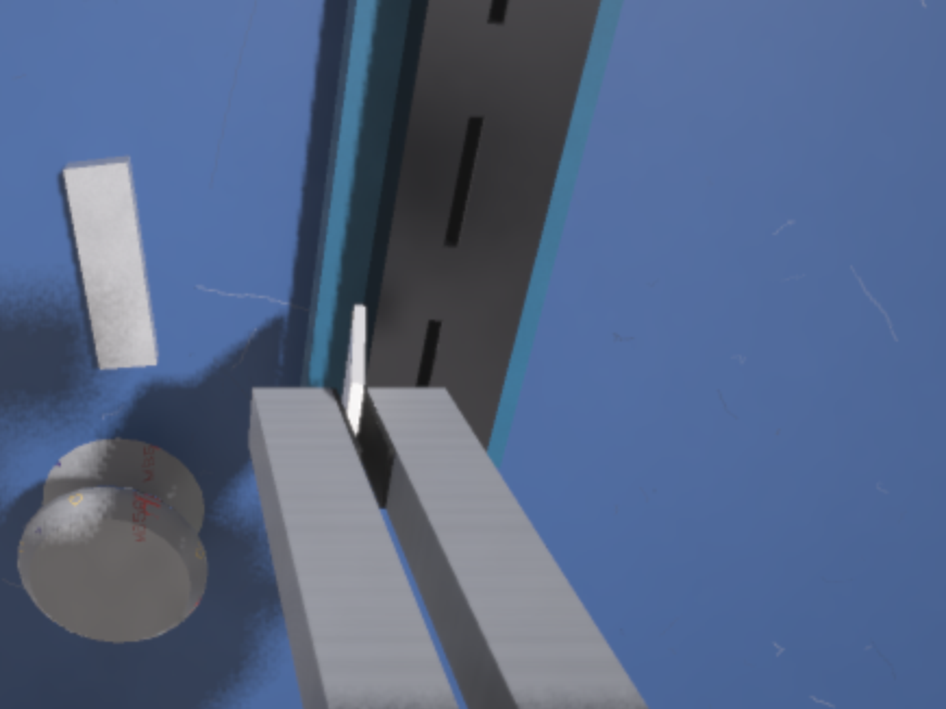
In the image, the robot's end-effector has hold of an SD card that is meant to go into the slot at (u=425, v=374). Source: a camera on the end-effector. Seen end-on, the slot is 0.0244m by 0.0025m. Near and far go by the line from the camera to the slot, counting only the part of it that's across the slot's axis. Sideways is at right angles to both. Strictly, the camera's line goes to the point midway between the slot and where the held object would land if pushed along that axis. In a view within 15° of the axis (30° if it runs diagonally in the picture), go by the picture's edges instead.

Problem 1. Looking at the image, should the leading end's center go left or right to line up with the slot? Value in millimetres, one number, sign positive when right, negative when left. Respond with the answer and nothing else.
13
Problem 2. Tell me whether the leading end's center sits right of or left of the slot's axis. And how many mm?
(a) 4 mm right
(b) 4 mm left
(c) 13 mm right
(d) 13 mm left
d
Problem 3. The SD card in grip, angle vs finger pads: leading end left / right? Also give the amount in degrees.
Right, 14 degrees
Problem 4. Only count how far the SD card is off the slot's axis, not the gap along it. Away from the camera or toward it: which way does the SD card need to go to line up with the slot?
away
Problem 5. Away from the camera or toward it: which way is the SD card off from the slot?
toward
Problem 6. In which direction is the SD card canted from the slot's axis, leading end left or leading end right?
Right
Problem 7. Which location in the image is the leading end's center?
(353, 358)
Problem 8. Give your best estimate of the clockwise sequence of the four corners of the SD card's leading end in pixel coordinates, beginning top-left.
(354, 304), (365, 305), (351, 409), (341, 408)
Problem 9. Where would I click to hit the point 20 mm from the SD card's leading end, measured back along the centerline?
(350, 409)
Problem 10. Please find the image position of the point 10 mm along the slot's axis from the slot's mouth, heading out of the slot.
(435, 399)
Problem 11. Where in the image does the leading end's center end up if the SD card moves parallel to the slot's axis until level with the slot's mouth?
(351, 354)
